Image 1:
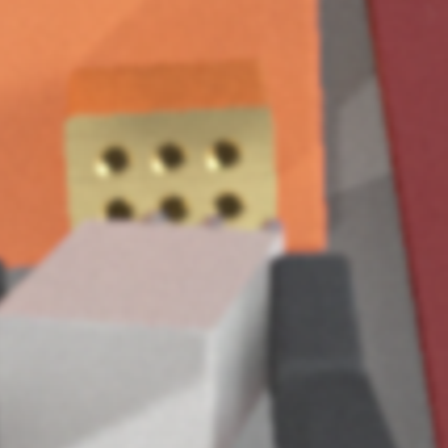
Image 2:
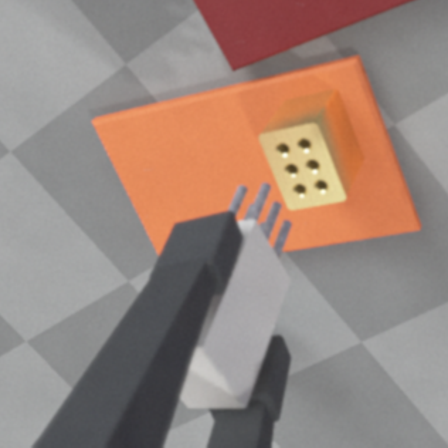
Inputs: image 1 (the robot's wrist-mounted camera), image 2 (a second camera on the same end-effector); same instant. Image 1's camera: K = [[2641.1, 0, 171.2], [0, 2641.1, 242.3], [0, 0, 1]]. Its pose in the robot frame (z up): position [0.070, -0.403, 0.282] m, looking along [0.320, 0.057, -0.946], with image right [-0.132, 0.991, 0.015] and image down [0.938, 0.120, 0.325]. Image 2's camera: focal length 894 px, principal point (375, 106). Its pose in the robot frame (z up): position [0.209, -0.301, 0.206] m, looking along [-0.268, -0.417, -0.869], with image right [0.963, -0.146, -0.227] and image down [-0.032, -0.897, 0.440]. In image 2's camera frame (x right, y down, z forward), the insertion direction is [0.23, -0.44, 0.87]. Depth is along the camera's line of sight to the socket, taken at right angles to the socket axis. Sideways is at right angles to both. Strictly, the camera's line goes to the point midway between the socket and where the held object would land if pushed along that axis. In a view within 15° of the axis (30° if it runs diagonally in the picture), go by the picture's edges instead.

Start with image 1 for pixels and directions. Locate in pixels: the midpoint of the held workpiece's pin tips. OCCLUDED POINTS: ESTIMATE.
(212, 253)
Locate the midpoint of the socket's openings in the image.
(171, 184)
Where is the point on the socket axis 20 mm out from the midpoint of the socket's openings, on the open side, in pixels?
(175, 255)
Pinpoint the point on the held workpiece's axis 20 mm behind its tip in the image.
(158, 322)
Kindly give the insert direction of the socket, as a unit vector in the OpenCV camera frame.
[-0.01, -0.32, 0.95]
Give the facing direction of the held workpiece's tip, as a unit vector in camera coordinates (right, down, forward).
[0.22, -0.26, 0.94]
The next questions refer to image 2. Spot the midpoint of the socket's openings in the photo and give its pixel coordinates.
(302, 167)
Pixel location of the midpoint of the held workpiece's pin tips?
(265, 206)
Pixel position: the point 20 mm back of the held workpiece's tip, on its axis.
(231, 289)
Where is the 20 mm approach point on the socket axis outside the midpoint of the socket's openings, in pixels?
(271, 219)
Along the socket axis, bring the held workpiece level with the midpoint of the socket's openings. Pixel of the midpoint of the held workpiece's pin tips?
(297, 155)
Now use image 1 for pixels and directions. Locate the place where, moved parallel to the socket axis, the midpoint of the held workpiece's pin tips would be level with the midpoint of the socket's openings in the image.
(206, 182)
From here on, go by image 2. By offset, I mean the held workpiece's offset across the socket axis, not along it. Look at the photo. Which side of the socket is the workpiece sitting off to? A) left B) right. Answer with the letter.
A
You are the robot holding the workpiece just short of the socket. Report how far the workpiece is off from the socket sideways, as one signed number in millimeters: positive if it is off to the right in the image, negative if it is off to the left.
-2.3 mm
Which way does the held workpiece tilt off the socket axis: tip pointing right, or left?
left
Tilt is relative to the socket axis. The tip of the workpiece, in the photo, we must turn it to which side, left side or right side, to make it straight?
right
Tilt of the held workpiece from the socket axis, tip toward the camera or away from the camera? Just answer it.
toward
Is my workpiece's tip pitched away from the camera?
No.
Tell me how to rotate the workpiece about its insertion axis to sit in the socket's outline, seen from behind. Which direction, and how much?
Counterclockwise, 3 degrees
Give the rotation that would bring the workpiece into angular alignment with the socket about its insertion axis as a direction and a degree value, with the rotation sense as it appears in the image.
anticlockwise 3 deg
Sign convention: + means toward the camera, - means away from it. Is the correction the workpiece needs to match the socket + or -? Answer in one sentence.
The correction is -.
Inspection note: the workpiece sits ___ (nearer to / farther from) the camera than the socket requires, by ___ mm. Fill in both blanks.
Nearer to, 2.1 mm
